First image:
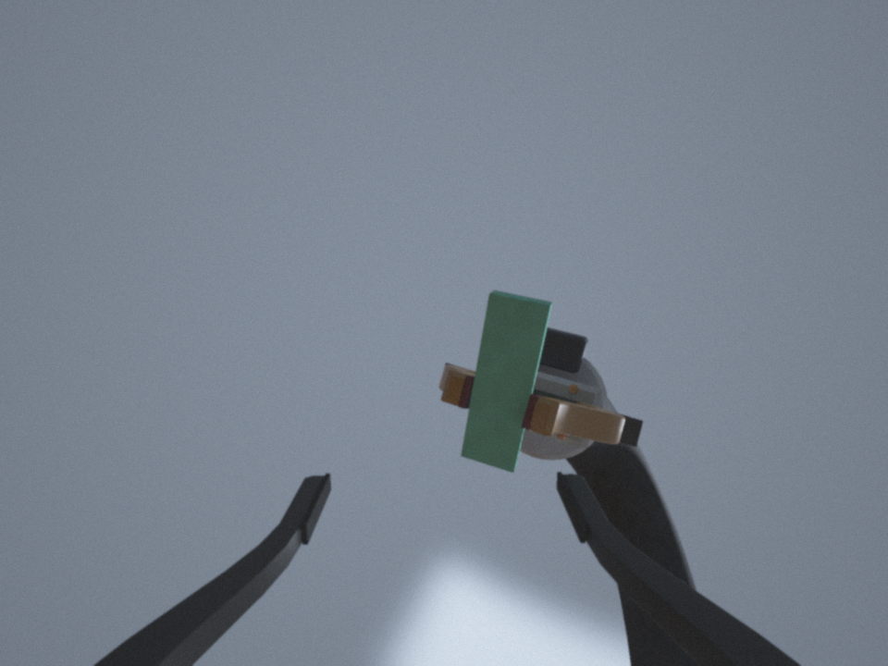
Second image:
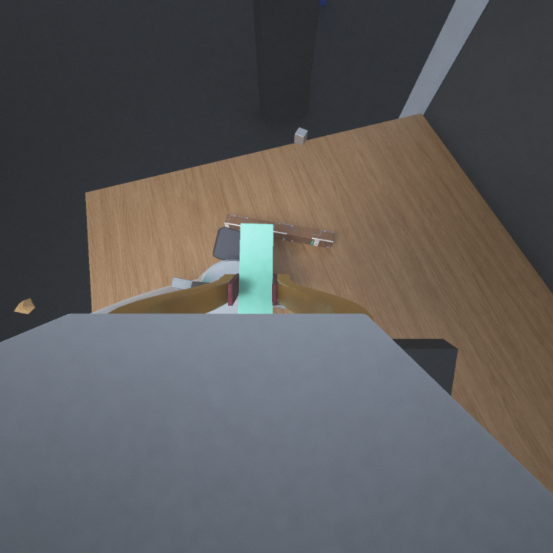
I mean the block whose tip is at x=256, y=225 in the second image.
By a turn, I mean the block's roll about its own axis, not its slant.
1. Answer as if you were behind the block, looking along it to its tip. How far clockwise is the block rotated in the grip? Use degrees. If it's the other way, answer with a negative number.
4.6
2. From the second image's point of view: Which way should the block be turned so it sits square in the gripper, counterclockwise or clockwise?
Counterclockwise
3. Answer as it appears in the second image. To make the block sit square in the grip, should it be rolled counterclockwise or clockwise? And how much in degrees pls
4.6° counterclockwise
